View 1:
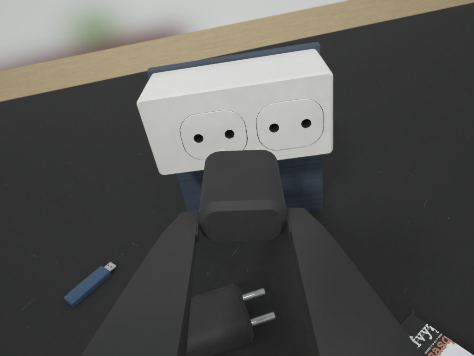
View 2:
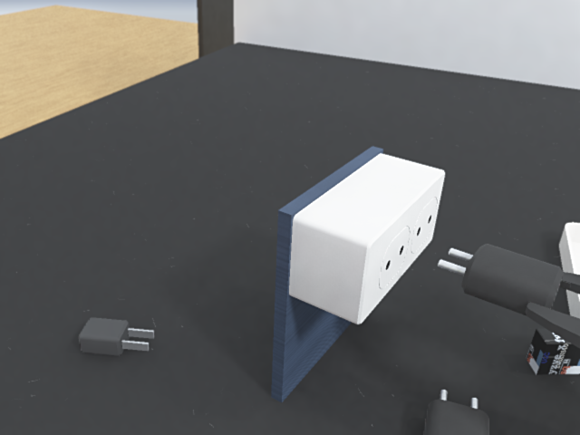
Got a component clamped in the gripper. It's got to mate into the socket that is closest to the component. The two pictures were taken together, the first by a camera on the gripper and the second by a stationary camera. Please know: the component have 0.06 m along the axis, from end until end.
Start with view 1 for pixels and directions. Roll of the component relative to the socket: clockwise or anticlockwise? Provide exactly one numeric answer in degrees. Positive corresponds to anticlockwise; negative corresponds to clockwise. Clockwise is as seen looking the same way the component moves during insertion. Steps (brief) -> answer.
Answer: Across its tip, its midline runs from [219, 151] to [261, 150]
Matched to the socket, that would run from [219, 153] to [261, 148]
So it's rolled about 6° clockwise
So: -6
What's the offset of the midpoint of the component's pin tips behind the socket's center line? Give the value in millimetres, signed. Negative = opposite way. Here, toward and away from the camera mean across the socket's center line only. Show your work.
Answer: View 1: tip at [240, 150], socket at [213, 136]
View 2: tip at [444, 257], socket at [394, 257]
Let g be the gap along the axis, d the offset away from view 1's camera, and s the offset to the right in view 1
s ≈ 15.4 mm
In view 1 it looks 6.4 mm out along the axis: 0.47 g + 0.88 d - 0.07 s = 6.4
In view 2 it looks 26.0 mm out along the axis: 0.96 g + 0.11 d + 0.25 s = 26.0
Solving: g = 23.5 mm, d = -4.1 mm
So: -4.1
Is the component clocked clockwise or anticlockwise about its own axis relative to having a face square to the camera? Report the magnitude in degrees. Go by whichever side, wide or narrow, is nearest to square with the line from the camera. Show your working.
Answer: Across its tip, its midline runs from [219, 151] to [261, 150]
Square to the camera, that would run from [219, 151] to [261, 150]
So it's rolled about 0°
So: 0°
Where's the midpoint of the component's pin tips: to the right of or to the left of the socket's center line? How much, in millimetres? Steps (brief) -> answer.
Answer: Tip at [240, 150], socket at [213, 136]
Gap along the axis ≈ 23.4 mm
Pushed straight in, it lands at [239, 130]
Its miss has a component of 25.7 px to the right
Scale that way ≈ 1.67 px/mm
Offset = 25.7 / 1.67 = 15.4 mm
So: 15.4 mm right
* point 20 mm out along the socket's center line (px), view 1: [212, 153]
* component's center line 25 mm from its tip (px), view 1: [241, 177]
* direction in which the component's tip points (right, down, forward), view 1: [-0.01, -0.57, 0.82]
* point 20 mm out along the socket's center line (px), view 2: [428, 269]
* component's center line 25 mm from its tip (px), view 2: [488, 272]
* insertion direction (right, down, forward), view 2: [-0.84, -0.30, 0.46]
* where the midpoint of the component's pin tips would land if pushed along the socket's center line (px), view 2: [406, 243]
